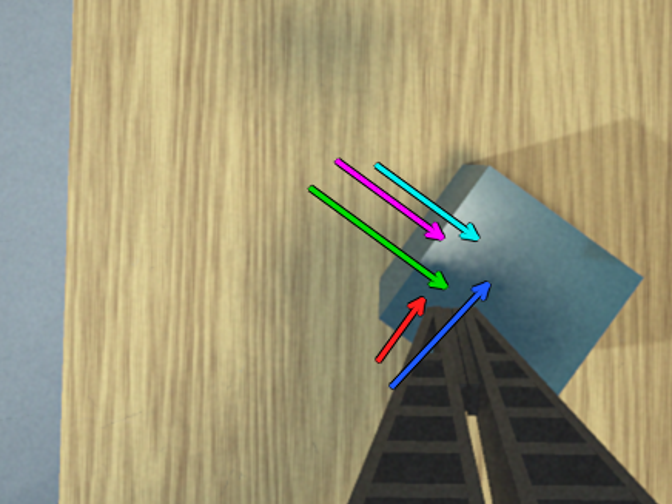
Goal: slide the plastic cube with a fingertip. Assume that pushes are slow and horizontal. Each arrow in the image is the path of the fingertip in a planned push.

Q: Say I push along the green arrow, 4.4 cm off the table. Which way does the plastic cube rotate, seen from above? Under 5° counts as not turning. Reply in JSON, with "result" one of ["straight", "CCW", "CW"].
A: {"result": "CCW"}

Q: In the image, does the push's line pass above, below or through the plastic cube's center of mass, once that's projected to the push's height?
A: Below it

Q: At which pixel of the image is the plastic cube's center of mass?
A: (492, 277)
